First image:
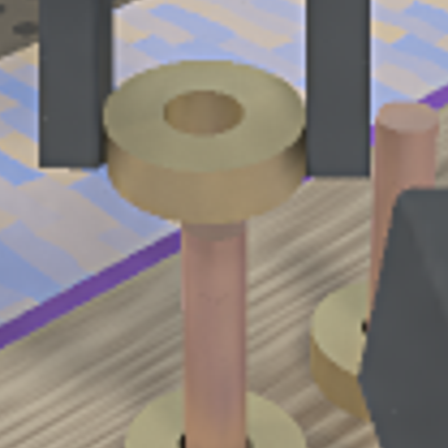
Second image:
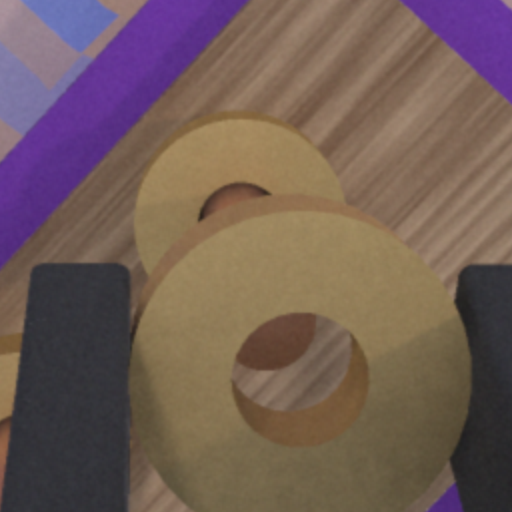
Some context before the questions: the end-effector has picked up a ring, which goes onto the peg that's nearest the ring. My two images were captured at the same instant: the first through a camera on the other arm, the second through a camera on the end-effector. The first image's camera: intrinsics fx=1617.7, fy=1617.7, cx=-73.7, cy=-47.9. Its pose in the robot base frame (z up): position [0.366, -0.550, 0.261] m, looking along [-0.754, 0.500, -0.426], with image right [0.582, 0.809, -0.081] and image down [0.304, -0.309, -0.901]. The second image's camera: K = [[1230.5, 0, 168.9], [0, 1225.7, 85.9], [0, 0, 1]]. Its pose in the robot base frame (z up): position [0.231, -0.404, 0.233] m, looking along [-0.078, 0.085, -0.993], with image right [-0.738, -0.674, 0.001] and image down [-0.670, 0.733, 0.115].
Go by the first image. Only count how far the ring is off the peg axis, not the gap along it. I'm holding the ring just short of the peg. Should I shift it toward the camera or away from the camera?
I should shift it away from the camera.
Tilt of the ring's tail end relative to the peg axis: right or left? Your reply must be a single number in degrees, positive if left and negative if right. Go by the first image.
1
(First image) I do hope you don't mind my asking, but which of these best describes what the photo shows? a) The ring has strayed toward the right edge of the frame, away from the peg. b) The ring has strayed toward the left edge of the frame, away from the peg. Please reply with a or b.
b
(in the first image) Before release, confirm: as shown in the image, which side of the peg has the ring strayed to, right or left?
Left
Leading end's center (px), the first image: [205, 164]
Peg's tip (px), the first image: [213, 221]
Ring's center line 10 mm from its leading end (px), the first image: [203, 117]
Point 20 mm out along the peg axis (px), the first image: [213, 125]
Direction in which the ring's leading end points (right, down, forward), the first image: [0.11, 0.88, 0.46]
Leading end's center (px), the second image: [288, 349]
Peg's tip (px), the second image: [266, 323]
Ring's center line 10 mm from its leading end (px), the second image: [299, 377]
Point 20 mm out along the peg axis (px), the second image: [281, 382]
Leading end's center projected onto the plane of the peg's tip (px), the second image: [277, 314]
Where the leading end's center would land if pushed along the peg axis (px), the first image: [205, 224]
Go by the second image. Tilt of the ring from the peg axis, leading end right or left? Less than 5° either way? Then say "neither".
neither
